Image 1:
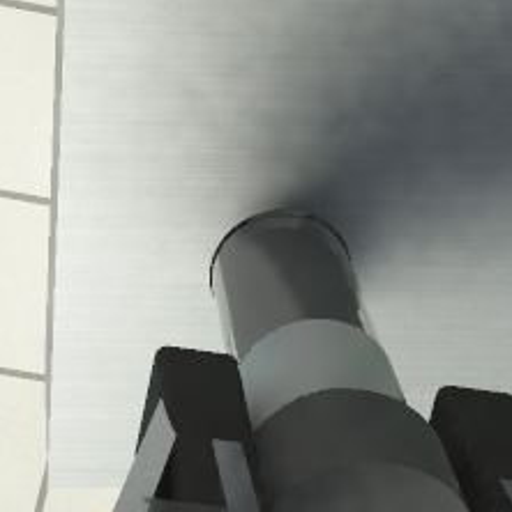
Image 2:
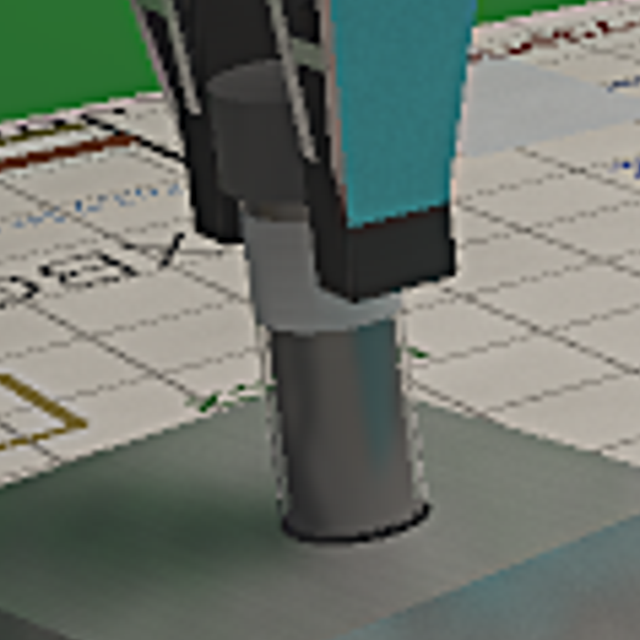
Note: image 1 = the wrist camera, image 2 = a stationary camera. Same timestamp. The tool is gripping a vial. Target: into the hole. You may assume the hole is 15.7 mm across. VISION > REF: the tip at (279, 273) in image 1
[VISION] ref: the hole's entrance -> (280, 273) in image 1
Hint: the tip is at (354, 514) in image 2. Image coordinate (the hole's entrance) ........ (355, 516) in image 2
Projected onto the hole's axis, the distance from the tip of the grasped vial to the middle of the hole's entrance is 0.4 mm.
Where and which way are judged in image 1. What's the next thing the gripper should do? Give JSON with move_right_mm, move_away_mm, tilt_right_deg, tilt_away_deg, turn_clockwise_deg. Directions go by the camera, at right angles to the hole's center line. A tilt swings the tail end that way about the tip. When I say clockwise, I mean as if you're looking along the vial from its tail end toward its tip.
{"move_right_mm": 0.0, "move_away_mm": 0.3, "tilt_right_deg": 1, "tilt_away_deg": 1, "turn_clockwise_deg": 0}
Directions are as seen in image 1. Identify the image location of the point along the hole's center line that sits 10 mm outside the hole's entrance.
(297, 320)
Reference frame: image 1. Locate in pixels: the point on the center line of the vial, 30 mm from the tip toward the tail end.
(327, 434)
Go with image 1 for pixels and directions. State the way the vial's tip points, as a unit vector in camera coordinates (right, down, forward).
[-0.02, -0.27, 0.96]
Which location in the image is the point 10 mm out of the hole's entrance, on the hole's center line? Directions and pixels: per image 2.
(343, 427)
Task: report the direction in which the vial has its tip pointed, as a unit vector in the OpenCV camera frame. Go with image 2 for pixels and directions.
[0.03, 0.92, 0.39]
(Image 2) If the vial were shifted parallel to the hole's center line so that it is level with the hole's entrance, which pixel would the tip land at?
(354, 517)
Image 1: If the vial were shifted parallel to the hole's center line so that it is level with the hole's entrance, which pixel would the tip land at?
(279, 271)
